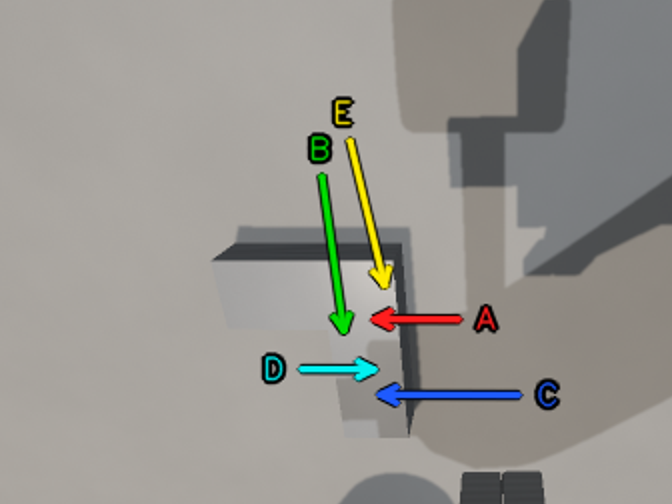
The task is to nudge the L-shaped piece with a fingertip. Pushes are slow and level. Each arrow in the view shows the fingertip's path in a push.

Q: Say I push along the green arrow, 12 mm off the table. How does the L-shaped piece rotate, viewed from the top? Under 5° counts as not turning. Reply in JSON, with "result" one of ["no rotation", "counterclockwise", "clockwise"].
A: {"result": "no rotation"}
